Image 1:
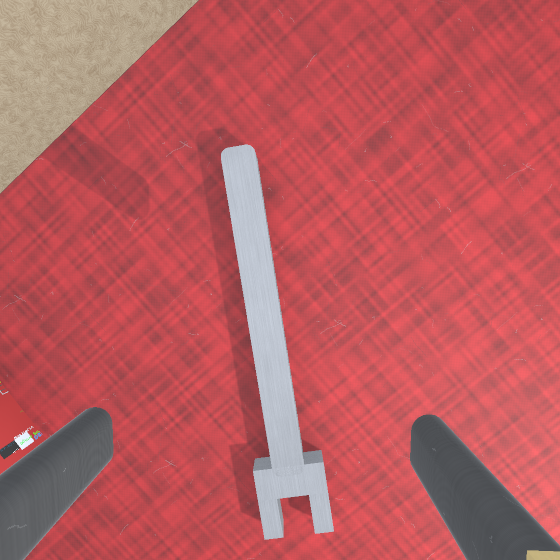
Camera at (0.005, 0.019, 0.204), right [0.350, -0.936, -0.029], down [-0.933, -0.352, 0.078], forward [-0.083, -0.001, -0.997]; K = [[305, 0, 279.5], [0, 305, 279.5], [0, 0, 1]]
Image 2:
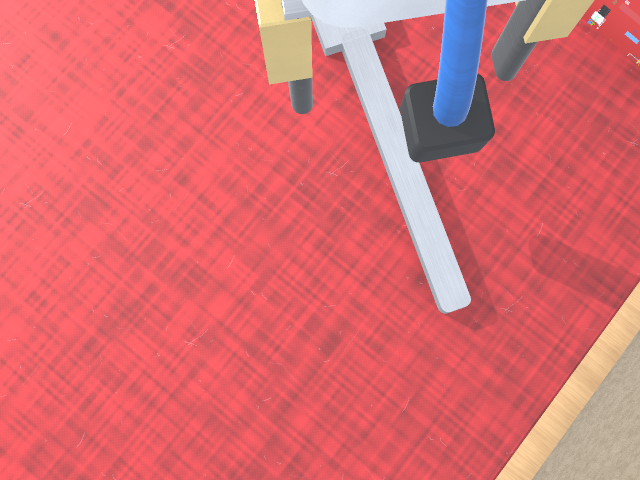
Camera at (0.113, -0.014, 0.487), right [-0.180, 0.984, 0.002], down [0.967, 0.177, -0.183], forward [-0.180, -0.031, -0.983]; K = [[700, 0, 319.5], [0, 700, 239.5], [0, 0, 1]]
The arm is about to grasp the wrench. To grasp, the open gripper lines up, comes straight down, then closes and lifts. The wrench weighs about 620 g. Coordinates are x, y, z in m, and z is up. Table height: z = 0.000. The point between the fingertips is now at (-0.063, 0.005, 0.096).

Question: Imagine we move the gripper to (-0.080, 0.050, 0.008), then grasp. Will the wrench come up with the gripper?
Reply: No
